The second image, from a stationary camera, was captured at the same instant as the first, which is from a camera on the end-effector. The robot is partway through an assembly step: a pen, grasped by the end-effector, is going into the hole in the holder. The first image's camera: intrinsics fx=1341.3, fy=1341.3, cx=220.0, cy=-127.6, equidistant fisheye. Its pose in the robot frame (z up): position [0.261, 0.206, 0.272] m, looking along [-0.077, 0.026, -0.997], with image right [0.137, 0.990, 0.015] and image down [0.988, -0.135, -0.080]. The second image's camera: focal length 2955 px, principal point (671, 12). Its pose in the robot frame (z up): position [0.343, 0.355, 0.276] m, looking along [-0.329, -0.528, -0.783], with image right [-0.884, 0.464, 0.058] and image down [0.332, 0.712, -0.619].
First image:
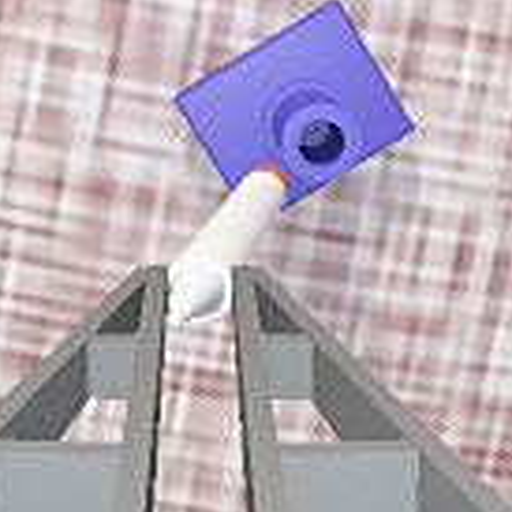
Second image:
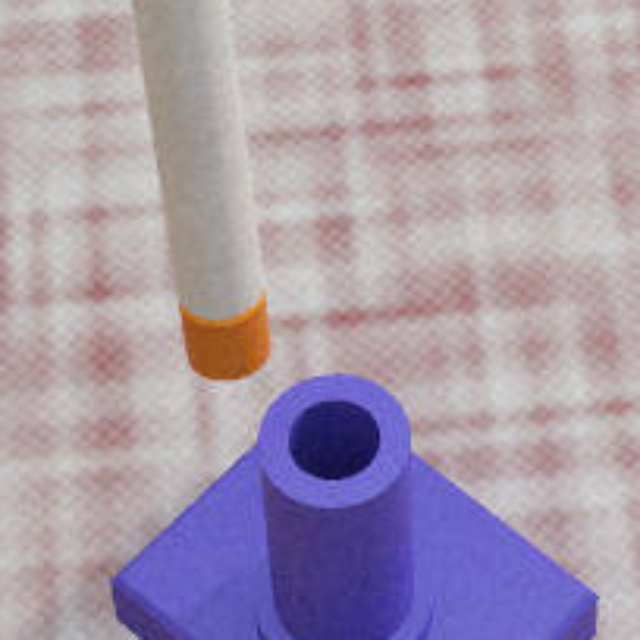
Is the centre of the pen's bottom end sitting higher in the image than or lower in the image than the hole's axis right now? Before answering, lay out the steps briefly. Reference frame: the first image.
Leading end at (267, 186), hole at (321, 143)
Gap along the axis ≈ 3.4 mm
Pushed straight in, it lands at (266, 183)
Its miss has a component of 40.0 px toward the bottom of the picture
Scale that way ≈ 5.5 px/mm
Offset = 40.0 / 5.5 = 7.3 mm
Answer: Lower

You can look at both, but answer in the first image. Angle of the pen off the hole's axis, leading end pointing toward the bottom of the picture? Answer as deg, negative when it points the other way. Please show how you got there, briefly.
Leading end at (267, 186)
50 mm back along its center line: (232, 238)
If it were straight, that would be at (285, 240)
The difference has a component of 1.8 px toward the top of the picture
At about 6.96 px/mm, that's 1.8 / 6.96 = 0.3 mm
Its back end leans asin(0.3 / 50) = 0° that way
Answer: 0

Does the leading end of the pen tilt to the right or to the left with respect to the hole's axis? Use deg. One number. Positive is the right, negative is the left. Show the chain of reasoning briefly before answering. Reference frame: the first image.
Leading end at (267, 186)
50 mm back along its center line: (232, 238)
If it were straight, that would be at (285, 240)
The difference has a component of 53.1 px to the left
At about 7.17 px/mm, that's 53.1 / 7.17 = 7.4 mm
Its back end leans asin(7.4 / 50) = 9° that way, so its leading end points to the right
Answer: 9
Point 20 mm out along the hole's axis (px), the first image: (332, 157)
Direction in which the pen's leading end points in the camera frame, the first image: [0.13, 0.08, 0.99]
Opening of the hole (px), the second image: (334, 439)
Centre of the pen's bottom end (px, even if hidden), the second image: (229, 355)
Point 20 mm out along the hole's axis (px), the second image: (327, 324)
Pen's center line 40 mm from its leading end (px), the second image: (186, 49)
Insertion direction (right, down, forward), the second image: [-0.06, 0.62, 0.78]
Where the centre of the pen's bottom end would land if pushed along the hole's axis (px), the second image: (231, 374)
